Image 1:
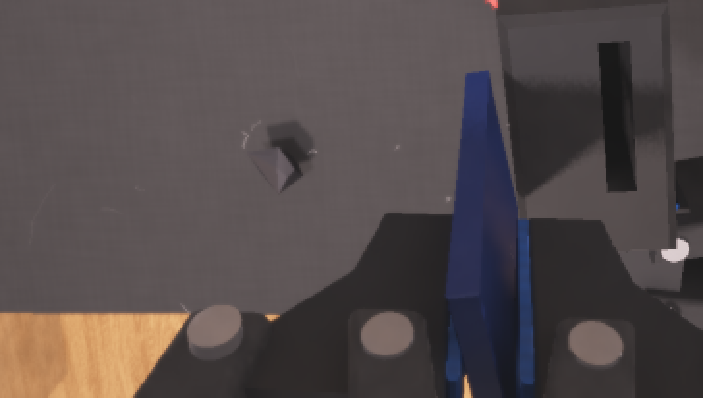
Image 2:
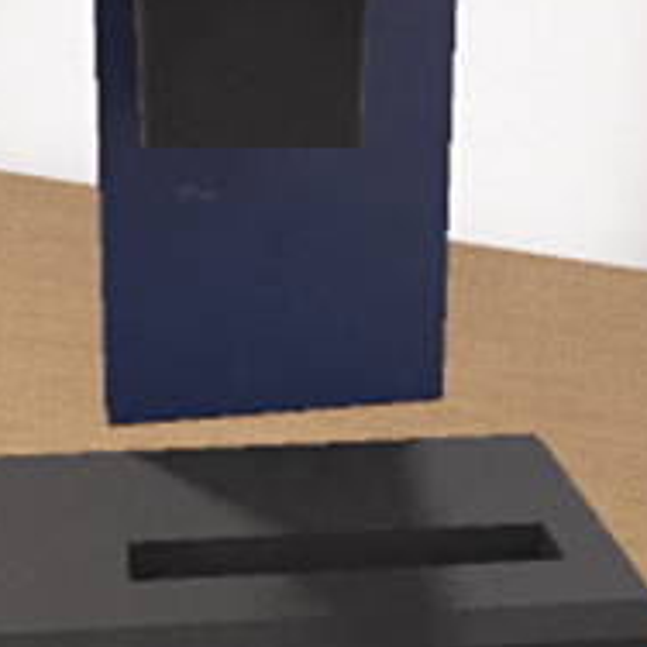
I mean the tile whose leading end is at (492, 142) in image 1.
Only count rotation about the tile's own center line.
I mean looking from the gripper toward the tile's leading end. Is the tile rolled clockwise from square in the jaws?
No
